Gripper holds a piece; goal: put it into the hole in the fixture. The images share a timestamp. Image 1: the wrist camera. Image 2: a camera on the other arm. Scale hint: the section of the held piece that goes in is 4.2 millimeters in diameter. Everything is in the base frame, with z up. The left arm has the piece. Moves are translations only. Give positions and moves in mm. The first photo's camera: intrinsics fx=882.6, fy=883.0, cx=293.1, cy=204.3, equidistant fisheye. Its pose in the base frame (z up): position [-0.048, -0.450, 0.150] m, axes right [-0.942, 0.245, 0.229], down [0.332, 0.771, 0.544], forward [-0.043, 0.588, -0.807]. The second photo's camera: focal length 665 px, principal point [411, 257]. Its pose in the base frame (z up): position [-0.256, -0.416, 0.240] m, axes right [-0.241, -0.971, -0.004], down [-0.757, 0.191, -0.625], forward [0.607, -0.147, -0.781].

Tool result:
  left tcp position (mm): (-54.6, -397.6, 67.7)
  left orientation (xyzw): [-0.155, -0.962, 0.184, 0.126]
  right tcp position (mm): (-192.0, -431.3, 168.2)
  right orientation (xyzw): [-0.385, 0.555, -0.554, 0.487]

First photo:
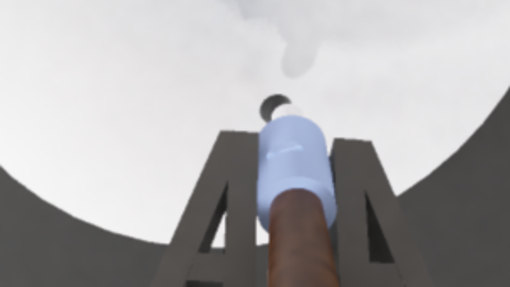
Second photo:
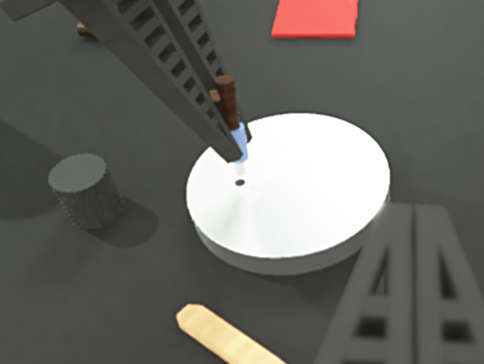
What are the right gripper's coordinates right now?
(-192.0, -431.3, 168.2)
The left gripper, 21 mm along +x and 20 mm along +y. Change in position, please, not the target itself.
(21.0, 20.0, 0.0)
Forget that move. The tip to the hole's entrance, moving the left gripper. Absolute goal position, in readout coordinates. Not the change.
(-53.8, -396.2, 62.5)
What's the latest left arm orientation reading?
[-0.155, -0.962, 0.184, 0.126]
